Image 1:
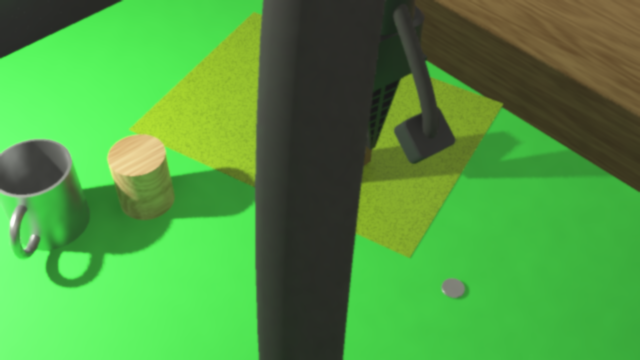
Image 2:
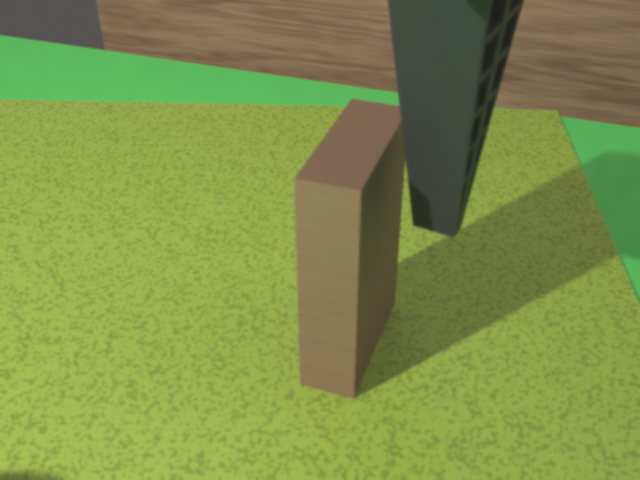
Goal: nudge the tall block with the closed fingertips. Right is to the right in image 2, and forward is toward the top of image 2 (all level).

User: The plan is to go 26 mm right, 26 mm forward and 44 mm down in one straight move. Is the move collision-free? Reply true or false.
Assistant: true
